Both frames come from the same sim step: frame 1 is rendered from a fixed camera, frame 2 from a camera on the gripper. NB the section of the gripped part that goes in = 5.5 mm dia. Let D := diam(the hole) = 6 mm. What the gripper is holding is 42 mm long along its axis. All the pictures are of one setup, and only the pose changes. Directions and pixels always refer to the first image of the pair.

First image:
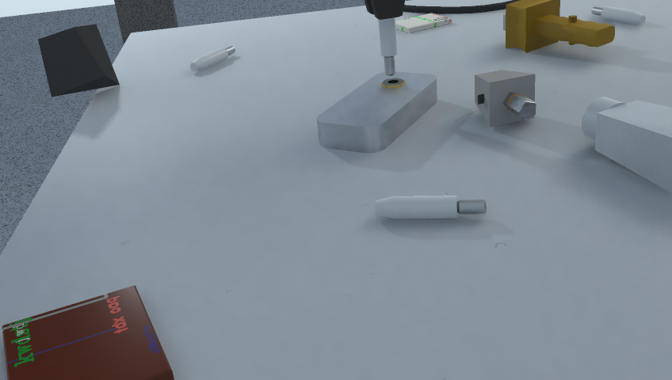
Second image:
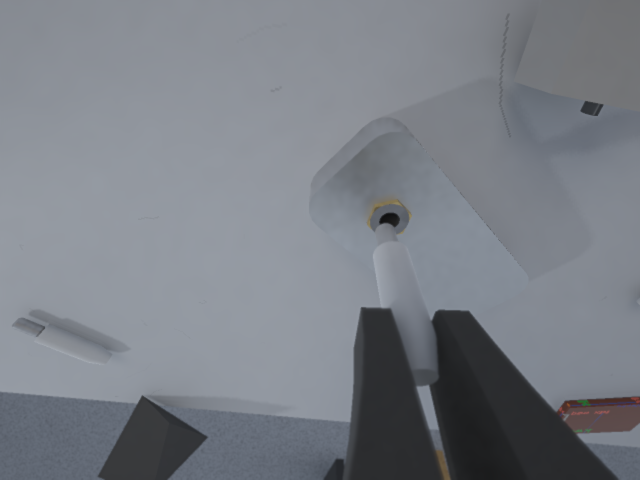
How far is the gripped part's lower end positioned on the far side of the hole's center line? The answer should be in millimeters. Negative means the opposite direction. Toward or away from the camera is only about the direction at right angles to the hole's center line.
1.6
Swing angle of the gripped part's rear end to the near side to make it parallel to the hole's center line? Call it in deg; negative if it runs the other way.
1
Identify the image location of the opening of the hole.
(393, 81)
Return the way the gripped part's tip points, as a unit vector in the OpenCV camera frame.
[0.10, 0.91, 0.41]

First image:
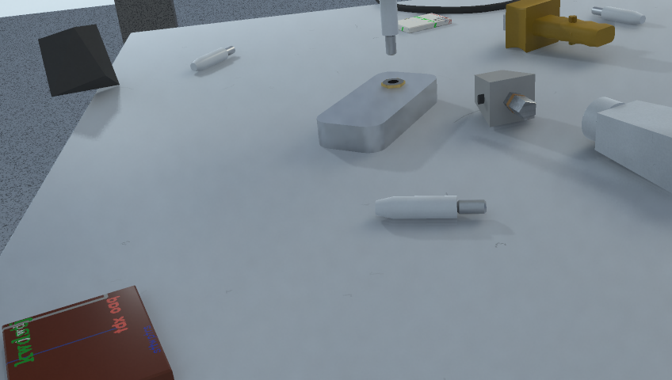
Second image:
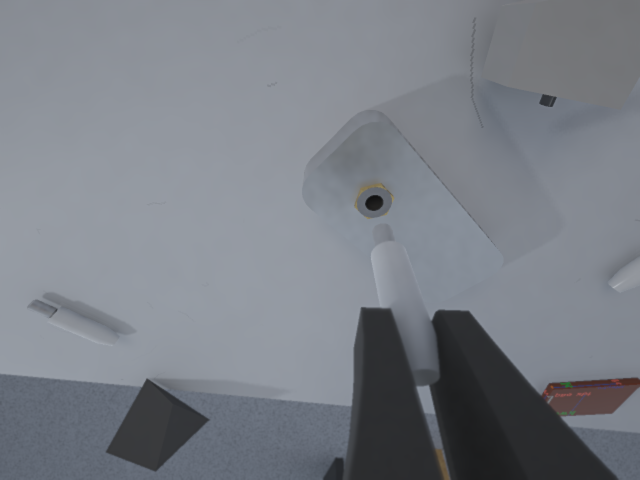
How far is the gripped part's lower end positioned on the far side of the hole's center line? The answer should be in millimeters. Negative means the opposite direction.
0.0
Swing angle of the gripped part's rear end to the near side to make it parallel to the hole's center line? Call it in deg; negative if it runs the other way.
0
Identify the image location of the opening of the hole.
(393, 81)
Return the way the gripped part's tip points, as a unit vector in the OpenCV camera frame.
[0.09, 0.90, 0.43]

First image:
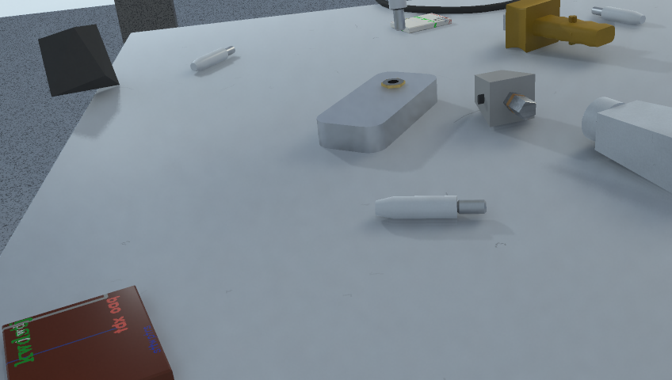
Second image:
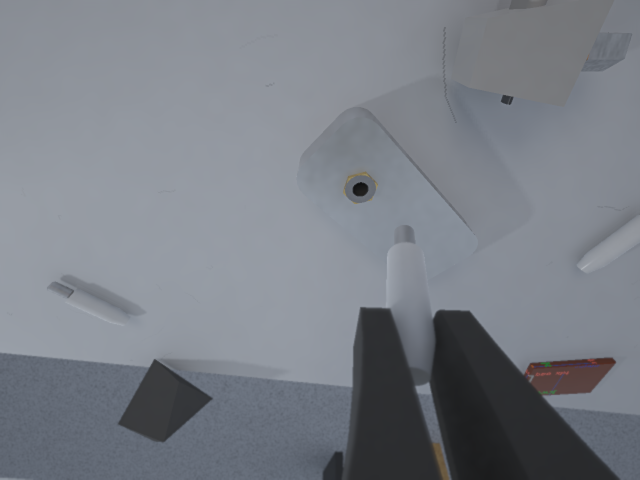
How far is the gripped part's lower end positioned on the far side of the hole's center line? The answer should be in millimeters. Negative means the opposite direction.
-7.8
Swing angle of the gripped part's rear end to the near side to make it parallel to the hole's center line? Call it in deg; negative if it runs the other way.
10
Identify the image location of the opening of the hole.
(393, 81)
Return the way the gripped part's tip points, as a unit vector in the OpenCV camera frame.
[0.13, 0.96, 0.26]
